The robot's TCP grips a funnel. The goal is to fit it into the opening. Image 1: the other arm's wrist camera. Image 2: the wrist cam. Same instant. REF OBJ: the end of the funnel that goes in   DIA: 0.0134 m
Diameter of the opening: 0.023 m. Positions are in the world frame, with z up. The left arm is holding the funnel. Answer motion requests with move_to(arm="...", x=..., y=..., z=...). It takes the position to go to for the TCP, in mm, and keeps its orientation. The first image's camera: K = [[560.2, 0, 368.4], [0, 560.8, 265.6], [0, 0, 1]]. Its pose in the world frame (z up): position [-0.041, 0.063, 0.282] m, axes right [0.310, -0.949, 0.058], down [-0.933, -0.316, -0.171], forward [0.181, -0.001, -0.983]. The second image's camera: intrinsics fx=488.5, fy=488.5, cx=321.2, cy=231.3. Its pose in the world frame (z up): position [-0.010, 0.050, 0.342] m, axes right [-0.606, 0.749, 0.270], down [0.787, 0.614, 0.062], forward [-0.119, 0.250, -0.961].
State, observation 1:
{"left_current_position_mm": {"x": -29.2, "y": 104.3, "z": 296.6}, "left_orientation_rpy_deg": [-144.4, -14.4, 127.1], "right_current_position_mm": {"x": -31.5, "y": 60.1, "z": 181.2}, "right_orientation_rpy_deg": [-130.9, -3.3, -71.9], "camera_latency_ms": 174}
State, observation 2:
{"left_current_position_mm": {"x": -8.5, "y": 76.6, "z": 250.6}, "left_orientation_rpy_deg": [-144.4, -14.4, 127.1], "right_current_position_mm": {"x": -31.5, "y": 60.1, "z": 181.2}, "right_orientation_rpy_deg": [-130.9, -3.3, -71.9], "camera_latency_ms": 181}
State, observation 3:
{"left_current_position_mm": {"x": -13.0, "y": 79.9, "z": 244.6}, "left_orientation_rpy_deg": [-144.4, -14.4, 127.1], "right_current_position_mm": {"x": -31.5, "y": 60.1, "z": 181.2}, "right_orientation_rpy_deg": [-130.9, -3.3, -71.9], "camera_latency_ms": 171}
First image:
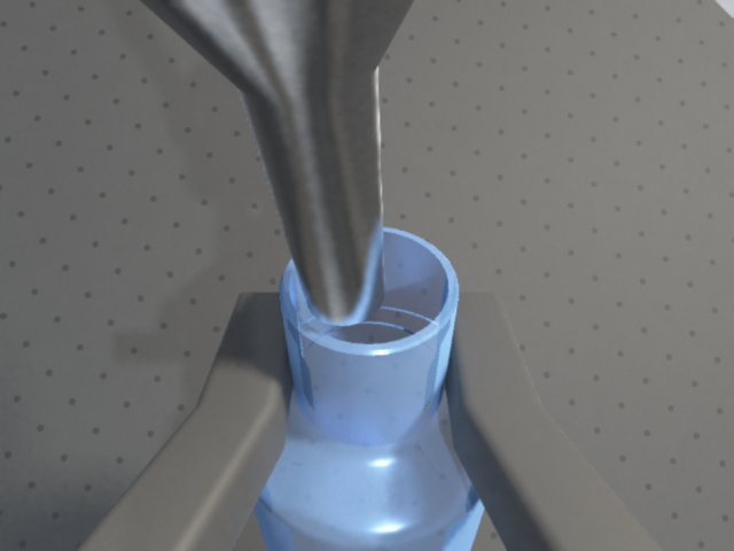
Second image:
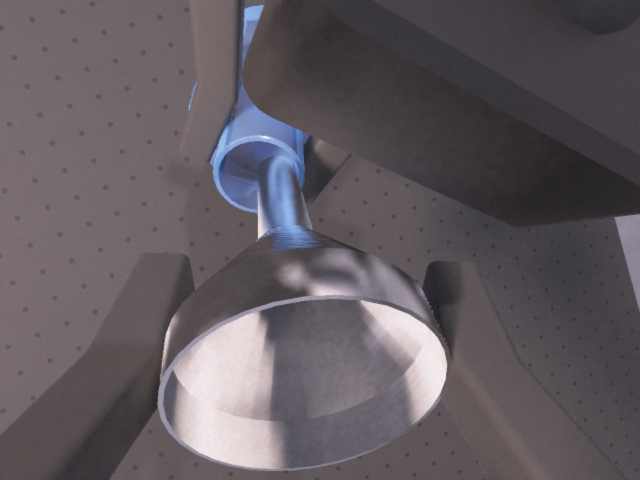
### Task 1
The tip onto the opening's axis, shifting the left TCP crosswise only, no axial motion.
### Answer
move_to(arm="left", x=-8.1, y=78.0, z=241.8)

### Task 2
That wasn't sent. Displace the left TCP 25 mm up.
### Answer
move_to(arm="left", x=-13.0, y=79.9, z=269.6)
